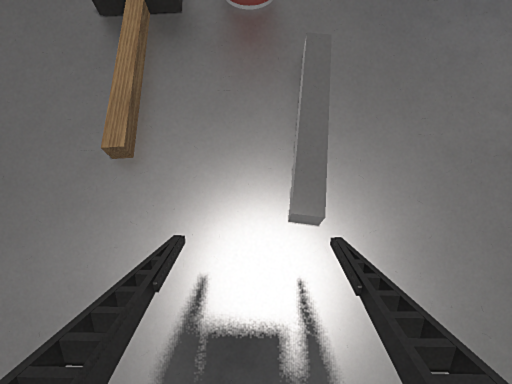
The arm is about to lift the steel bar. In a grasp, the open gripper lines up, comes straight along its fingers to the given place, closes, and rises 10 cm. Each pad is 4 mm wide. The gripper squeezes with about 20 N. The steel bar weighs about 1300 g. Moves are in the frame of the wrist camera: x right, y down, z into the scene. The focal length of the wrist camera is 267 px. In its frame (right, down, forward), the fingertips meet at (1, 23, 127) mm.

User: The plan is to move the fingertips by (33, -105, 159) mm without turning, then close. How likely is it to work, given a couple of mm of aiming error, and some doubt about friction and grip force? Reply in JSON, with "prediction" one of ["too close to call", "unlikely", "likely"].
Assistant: {"prediction": "unlikely"}
